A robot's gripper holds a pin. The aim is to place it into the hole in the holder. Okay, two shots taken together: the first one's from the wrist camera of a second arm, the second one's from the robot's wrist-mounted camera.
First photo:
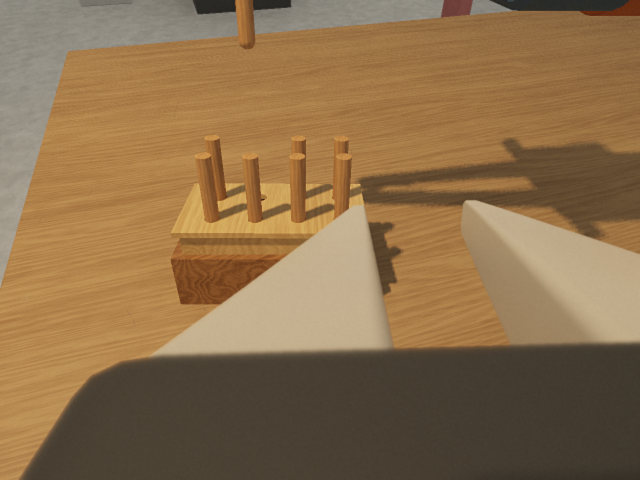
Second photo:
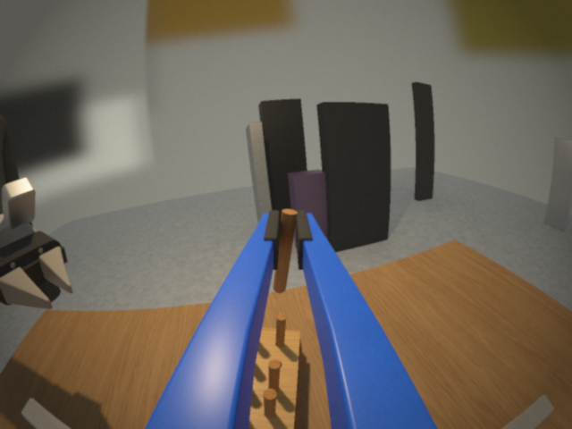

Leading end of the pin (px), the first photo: x=247, y=49
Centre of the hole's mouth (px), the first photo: x=259, y=197
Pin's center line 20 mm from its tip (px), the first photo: x=244, y=4
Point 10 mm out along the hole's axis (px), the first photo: x=258, y=183
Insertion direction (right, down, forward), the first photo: [-0.01, 0.83, 0.56]
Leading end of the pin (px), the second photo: x=279, y=291
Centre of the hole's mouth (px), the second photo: x=277, y=364
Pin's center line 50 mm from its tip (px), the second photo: x=288, y=220
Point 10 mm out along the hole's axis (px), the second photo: x=277, y=358
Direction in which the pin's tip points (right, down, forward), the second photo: [-0.12, 0.93, 0.34]
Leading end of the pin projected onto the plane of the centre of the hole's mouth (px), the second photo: x=275, y=364
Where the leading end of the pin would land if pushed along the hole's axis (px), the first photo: x=259, y=198
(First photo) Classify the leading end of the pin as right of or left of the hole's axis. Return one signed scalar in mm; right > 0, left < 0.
-0.4
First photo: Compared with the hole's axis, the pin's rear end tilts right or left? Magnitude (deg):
0°
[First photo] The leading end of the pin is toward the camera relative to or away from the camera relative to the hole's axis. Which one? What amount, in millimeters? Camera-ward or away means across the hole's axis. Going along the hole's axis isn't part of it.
Toward, 1.0 mm
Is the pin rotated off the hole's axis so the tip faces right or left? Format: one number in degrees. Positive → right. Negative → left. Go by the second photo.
-4
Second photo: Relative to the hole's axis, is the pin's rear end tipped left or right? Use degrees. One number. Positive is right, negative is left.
4
